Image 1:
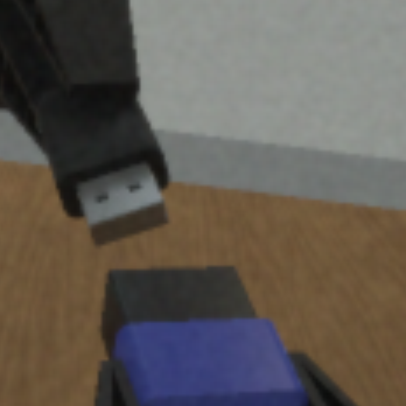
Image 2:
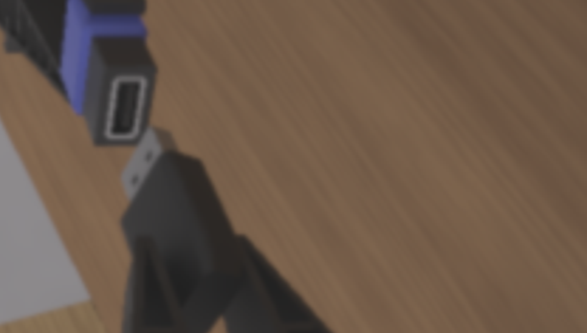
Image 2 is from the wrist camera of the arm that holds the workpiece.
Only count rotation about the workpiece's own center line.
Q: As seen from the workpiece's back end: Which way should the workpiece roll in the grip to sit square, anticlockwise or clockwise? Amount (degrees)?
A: anticlockwise, 20°
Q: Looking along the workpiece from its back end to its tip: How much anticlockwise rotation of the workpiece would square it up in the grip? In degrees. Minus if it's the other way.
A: +20
